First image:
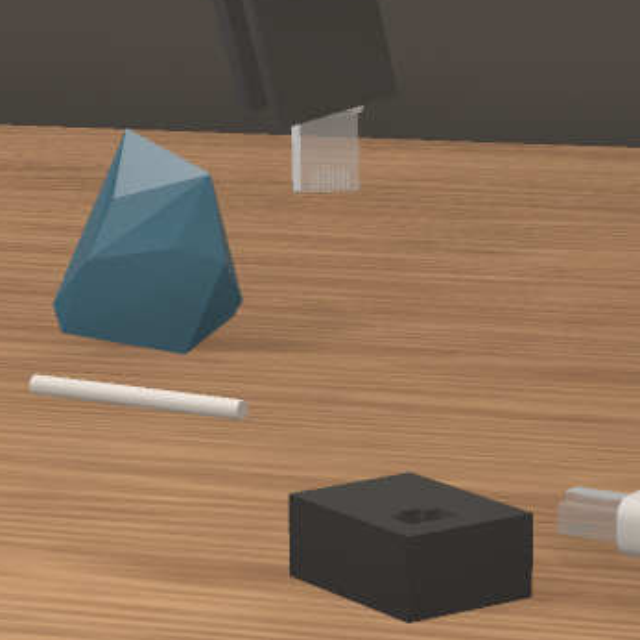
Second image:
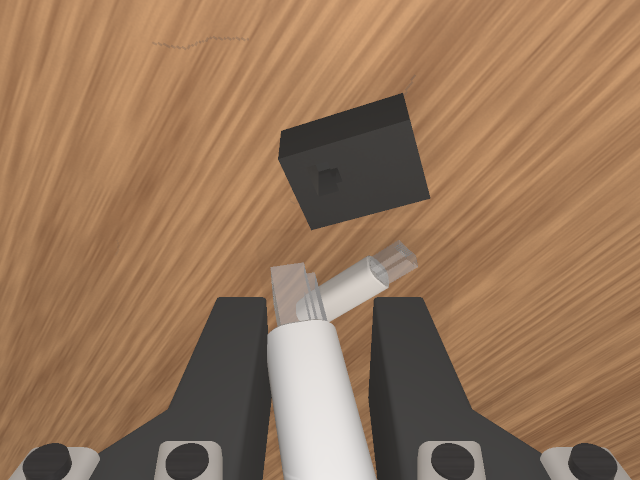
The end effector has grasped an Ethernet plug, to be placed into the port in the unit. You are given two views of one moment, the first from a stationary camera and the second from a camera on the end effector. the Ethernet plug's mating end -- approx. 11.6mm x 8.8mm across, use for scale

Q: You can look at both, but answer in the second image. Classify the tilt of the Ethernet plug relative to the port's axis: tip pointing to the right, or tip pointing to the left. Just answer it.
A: left
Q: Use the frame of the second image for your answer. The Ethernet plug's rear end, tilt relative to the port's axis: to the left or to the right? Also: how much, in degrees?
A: 11° right
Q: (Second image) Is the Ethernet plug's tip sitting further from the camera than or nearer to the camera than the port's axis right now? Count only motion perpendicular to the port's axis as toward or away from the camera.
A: nearer
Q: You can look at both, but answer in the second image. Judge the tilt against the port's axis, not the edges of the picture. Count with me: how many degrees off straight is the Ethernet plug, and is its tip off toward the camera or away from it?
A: 2 degrees, toward the camera.
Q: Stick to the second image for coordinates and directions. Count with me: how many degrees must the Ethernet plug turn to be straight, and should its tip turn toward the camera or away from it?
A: 2 degrees, away from the camera.
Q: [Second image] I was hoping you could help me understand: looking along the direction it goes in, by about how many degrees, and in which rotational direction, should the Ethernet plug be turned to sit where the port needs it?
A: 19° counterclockwise
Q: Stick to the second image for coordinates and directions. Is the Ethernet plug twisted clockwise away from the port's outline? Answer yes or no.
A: Yes
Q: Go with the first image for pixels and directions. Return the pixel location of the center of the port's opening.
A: [424, 516]
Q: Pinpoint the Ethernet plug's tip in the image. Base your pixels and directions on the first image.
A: [326, 191]
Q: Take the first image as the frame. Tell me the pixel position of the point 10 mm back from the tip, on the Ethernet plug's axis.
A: [324, 139]
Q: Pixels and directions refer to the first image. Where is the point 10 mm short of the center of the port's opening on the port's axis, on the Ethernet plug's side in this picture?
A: [424, 468]
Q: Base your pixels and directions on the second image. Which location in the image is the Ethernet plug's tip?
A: [288, 283]
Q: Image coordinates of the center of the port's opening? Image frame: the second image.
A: [322, 179]
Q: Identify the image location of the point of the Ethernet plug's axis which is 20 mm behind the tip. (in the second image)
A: [305, 366]
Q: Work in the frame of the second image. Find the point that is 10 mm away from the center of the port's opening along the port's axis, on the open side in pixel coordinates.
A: [323, 197]
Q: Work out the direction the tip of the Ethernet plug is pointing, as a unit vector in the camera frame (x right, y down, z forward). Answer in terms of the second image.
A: [-0.19, -0.67, 0.71]
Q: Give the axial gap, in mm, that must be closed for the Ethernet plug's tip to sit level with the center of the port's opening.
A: 69 mm
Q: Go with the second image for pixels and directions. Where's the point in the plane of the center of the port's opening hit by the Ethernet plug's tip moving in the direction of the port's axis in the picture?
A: [298, 118]
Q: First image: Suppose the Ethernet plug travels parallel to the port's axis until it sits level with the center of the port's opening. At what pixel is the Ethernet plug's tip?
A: [329, 533]
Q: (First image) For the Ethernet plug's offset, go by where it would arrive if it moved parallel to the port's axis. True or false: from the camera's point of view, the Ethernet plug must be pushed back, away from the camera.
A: True
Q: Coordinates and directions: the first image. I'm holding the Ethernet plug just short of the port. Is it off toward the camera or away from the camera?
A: It's off toward the camera.
